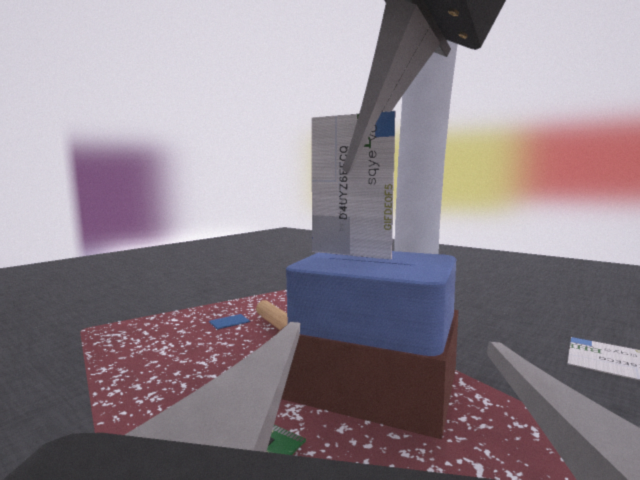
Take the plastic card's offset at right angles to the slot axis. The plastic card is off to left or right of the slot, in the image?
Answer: Left
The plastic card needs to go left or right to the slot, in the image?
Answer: Right
